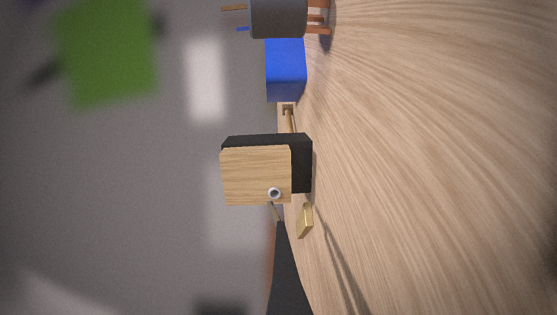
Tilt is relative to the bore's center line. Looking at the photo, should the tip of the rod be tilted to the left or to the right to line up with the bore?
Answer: To the right.

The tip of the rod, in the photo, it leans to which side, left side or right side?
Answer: left

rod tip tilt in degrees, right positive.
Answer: -11

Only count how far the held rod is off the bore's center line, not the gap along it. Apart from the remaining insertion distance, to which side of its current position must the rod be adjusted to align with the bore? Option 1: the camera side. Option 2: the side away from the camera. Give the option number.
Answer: 1

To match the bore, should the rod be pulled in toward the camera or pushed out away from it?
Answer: Pulled in

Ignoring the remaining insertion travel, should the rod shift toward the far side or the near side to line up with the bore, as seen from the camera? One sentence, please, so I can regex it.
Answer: It should shift toward the near side.

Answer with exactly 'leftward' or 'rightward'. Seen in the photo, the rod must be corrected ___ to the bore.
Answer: rightward
